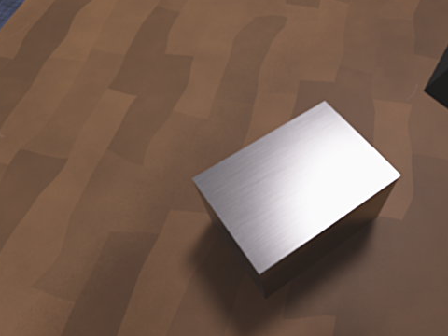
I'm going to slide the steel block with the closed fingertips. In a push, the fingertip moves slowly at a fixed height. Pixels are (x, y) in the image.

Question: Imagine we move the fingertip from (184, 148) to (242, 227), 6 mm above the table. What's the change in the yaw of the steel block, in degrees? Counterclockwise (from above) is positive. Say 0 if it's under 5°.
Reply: 39
